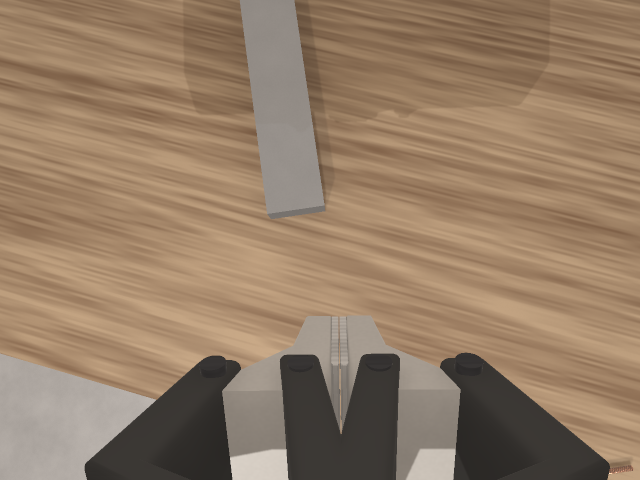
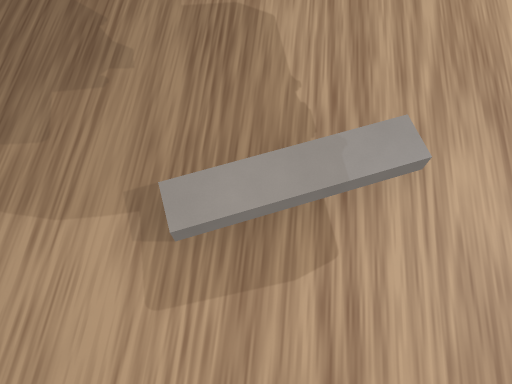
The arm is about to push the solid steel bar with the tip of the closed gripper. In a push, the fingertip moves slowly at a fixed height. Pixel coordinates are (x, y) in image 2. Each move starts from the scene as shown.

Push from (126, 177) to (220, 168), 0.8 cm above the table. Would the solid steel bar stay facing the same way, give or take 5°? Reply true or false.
true

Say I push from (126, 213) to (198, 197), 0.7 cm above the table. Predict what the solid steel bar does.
It slides along with almost no turn.

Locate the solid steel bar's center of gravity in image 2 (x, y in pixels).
(295, 175)

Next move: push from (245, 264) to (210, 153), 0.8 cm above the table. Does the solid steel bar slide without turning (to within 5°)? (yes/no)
no

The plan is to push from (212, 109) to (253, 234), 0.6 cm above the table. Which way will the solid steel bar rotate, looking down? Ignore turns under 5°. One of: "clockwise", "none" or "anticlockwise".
anticlockwise

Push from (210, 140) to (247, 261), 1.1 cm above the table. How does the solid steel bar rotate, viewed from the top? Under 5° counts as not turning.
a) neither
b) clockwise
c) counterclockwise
c

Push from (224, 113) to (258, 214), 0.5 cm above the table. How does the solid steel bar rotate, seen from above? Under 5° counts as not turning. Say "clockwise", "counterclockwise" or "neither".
counterclockwise

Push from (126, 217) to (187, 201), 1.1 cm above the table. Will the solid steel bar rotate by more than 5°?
No

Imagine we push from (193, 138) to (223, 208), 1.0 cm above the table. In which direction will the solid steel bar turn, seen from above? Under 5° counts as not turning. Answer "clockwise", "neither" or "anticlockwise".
anticlockwise

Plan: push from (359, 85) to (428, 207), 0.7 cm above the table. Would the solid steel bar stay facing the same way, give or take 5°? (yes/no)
no
